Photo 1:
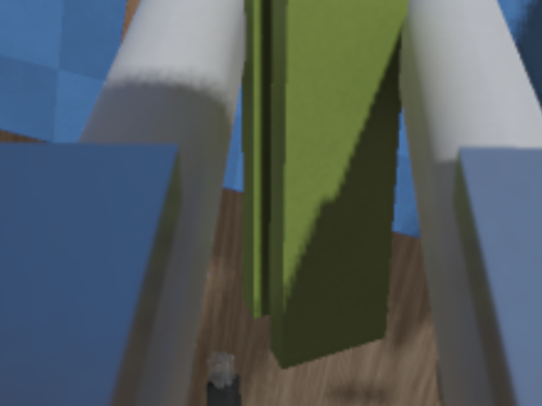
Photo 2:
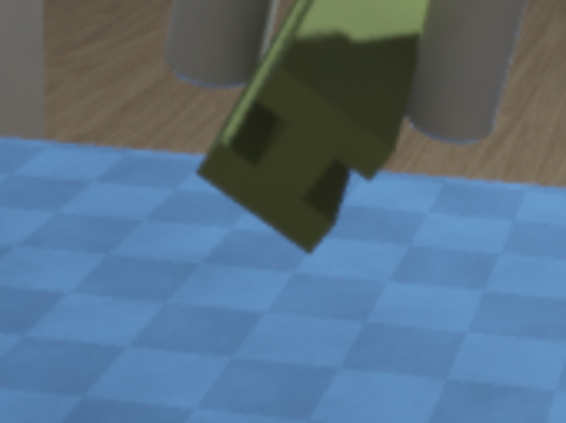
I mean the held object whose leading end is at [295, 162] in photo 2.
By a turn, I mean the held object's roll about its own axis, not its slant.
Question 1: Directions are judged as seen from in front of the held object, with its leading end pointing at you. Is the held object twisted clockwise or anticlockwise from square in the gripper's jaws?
Clockwise
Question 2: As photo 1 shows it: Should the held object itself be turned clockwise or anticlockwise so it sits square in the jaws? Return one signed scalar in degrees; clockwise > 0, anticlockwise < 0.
24
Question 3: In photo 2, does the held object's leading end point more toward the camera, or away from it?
Toward
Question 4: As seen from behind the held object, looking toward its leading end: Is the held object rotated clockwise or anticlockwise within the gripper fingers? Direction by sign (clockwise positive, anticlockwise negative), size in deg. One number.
-24
